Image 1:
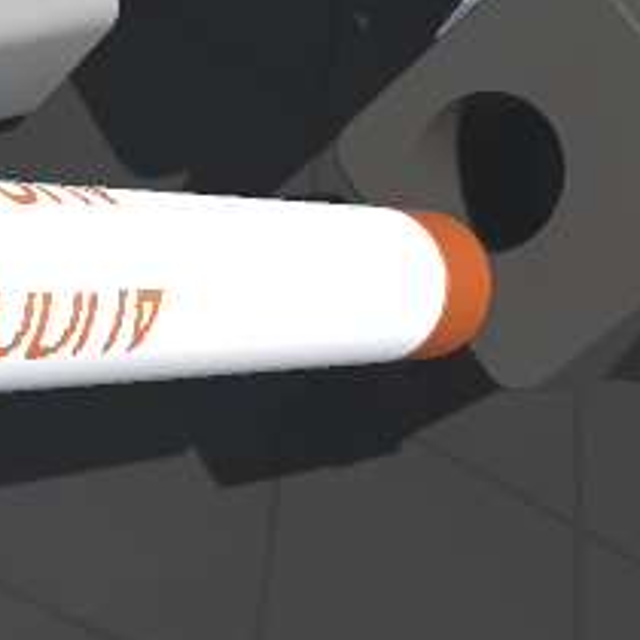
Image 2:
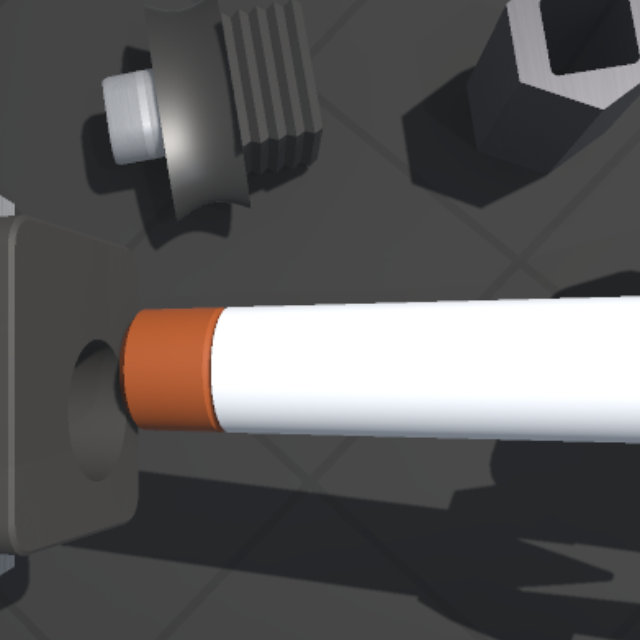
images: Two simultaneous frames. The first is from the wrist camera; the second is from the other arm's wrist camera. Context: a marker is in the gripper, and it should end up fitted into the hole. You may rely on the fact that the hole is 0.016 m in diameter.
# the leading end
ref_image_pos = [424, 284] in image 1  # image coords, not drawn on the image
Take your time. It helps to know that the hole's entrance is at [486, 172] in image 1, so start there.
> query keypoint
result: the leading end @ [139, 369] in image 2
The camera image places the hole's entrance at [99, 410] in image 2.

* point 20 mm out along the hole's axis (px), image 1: [395, 163]
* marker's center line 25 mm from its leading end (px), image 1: [303, 285]
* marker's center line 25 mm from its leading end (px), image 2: [346, 369]
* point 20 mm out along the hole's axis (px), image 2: [274, 412]
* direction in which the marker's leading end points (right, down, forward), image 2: [-0.91, -0.01, 0.42]
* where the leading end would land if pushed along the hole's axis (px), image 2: [138, 369]
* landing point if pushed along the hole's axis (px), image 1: [425, 284]
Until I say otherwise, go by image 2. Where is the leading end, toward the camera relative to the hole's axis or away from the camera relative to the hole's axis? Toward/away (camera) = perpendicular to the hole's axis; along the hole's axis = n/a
away
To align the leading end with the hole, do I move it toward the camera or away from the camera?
toward
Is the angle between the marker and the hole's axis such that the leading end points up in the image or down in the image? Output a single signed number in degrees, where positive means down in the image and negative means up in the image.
-0.3
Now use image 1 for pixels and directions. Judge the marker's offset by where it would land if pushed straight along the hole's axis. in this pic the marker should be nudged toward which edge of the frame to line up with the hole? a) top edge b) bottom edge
a
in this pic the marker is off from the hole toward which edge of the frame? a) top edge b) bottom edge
b
